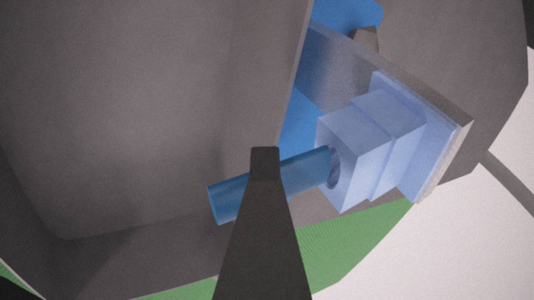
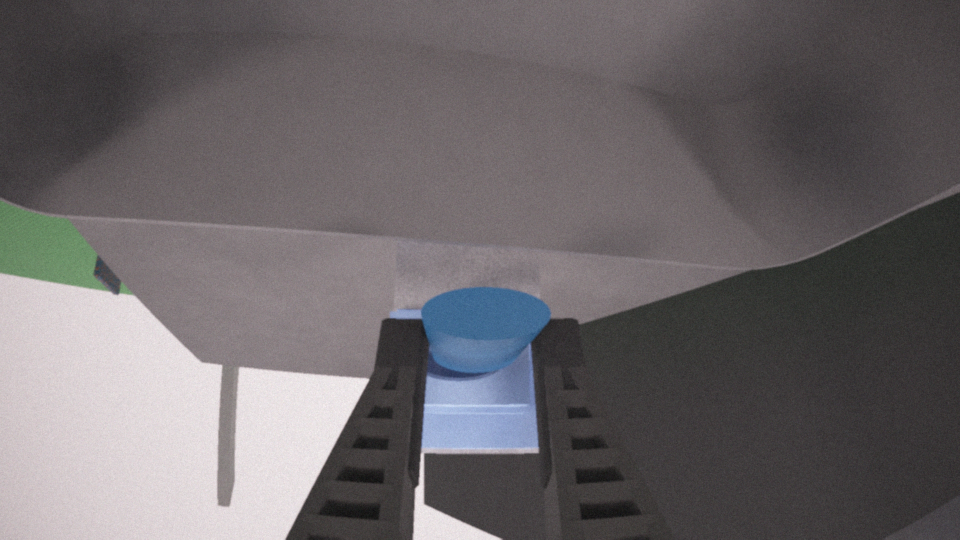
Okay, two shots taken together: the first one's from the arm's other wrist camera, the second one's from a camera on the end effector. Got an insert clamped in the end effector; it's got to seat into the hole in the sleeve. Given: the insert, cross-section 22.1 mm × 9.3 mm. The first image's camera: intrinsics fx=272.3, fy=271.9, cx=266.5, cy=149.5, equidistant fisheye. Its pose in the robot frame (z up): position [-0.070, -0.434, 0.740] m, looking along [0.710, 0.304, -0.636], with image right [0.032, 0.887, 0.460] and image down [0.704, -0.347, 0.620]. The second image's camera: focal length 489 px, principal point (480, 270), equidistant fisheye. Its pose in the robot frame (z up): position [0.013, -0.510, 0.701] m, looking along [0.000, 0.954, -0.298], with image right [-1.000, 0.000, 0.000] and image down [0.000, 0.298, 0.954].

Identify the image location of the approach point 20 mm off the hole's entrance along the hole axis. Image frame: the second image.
(454, 347)
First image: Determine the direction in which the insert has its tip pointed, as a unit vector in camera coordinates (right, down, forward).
[0.90, -0.30, 0.33]
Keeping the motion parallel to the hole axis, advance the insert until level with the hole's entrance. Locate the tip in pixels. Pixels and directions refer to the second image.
(474, 357)
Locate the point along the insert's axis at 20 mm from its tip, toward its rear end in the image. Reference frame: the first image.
(281, 181)
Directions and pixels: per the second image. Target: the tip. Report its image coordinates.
(474, 355)
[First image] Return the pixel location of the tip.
(323, 165)
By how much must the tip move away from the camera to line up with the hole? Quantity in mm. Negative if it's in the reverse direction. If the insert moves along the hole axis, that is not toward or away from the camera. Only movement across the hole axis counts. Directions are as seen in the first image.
3.7
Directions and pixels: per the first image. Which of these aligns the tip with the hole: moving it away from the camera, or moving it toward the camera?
away
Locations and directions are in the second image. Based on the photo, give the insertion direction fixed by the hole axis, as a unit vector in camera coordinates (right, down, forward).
[0.00, 0.30, 0.95]
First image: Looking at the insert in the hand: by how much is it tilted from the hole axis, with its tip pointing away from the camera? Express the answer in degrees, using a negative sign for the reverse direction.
2
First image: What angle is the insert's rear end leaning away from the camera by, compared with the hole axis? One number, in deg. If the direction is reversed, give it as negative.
-2
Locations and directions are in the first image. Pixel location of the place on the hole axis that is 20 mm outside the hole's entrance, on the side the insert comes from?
(290, 187)
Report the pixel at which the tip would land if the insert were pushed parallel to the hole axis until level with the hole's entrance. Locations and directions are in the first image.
(331, 161)
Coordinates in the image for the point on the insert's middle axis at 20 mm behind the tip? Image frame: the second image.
(478, 342)
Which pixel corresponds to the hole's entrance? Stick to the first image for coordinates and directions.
(330, 168)
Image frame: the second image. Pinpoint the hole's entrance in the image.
(458, 357)
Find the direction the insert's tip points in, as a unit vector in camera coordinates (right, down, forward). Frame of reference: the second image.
[-0.05, 0.32, 0.95]
